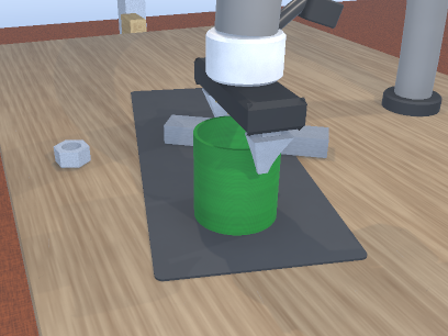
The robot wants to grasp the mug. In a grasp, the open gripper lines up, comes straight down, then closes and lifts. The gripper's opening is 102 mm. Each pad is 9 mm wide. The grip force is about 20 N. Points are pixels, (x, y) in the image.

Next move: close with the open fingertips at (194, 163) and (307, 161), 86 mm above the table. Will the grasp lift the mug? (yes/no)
no
